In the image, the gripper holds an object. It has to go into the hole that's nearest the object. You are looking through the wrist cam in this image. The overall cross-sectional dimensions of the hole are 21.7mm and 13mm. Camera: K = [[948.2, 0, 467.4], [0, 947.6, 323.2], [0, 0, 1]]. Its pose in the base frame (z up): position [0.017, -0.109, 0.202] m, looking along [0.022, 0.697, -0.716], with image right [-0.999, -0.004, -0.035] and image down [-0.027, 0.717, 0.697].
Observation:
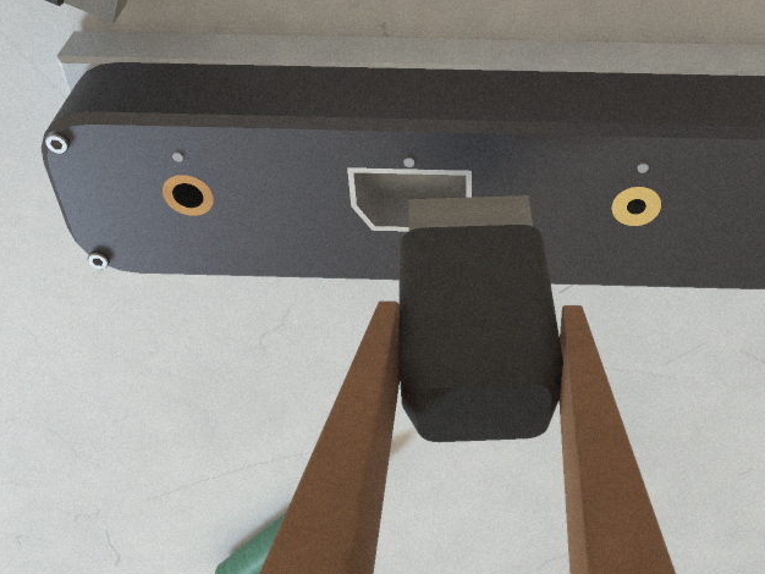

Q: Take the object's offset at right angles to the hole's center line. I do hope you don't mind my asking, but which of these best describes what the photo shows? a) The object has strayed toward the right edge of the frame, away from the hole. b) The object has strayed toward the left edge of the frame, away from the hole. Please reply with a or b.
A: a
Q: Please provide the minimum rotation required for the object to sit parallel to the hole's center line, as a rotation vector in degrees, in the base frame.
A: [1, 5, 0]
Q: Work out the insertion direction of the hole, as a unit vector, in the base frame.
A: [0.00, 0.00, -1.00]
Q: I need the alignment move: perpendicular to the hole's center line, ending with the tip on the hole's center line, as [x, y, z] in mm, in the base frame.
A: [11.7, 4.7, 0.0]
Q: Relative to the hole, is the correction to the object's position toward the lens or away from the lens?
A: Away from the lens
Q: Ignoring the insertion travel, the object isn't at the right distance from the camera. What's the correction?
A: Move it farther from the camera.
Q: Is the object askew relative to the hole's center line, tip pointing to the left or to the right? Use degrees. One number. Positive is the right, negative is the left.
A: -5
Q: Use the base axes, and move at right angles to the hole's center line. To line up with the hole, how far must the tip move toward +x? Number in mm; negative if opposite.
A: 12
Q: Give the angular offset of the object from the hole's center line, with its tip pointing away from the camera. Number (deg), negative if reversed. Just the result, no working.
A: -1
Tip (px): (468, 224)
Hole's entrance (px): (411, 201)
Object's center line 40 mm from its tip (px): (481, 390)
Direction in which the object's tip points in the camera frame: [-0.05, -0.71, 0.70]
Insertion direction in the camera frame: [0.03, -0.70, 0.72]
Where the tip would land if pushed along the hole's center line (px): (470, 183)
